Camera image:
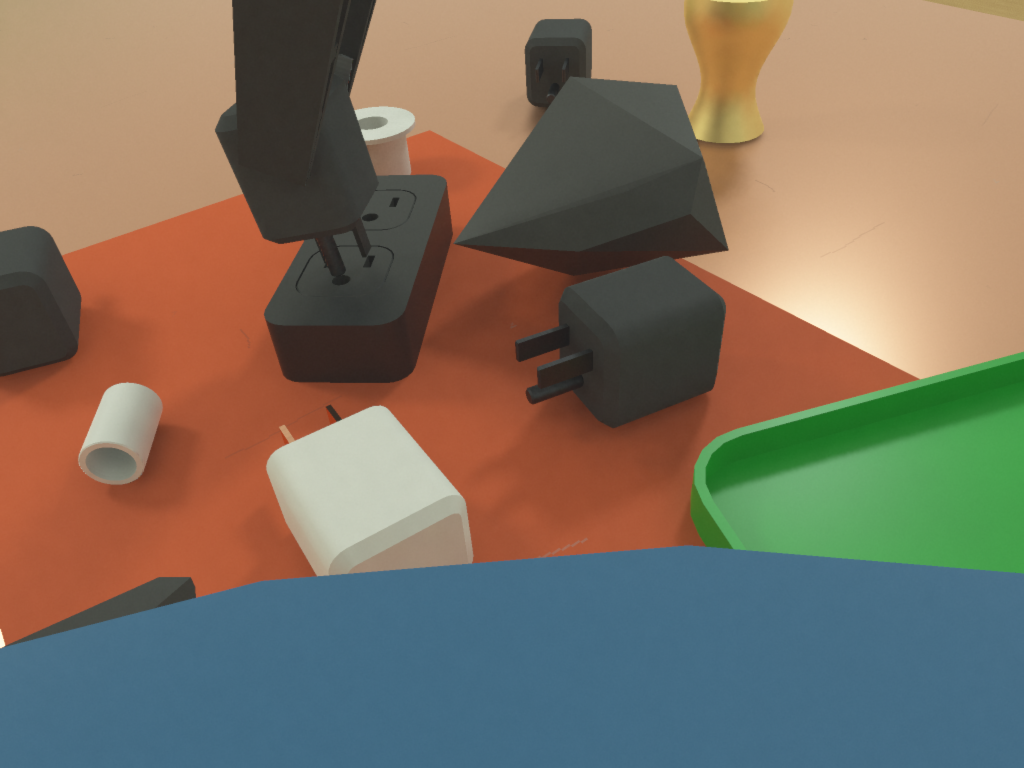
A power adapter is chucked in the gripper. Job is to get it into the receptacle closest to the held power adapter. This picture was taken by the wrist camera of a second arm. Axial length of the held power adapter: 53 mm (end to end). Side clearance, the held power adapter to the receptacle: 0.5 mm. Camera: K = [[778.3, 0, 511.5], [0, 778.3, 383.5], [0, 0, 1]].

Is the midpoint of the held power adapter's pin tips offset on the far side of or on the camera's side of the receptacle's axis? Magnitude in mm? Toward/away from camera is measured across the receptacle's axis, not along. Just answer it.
1.6 mm to the camera's side
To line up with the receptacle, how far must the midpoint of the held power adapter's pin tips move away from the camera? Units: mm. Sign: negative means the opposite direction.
1.6
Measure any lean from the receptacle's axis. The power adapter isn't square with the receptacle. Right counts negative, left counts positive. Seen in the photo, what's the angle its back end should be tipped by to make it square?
-8°
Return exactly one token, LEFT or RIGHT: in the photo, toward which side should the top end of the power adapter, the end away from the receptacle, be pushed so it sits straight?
RIGHT
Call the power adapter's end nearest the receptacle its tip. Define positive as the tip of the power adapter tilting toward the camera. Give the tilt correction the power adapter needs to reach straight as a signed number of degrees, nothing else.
-6
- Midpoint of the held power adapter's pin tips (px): (344, 264)
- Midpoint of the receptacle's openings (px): (345, 270)
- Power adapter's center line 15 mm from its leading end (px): (327, 220)
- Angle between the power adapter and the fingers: 32°
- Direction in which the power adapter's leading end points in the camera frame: [0.22, 0.79, 0.58]
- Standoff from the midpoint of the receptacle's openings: 3.1 mm
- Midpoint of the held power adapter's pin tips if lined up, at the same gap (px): (343, 261)
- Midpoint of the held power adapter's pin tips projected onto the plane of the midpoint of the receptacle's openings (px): (346, 272)
